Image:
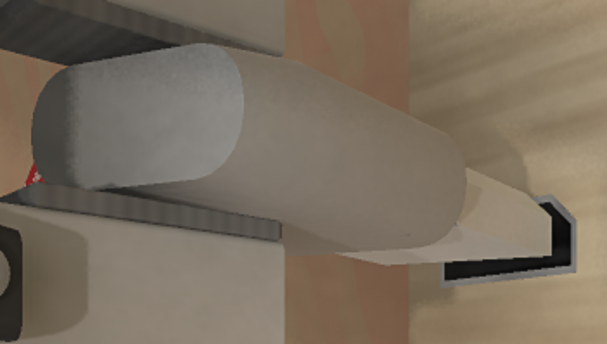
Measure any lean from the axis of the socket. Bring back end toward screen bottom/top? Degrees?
Toward screen bottom, 5°
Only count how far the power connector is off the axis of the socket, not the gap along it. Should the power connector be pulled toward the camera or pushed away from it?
pulled
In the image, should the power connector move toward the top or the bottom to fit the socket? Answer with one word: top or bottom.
bottom
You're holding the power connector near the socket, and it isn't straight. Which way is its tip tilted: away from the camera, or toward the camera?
away
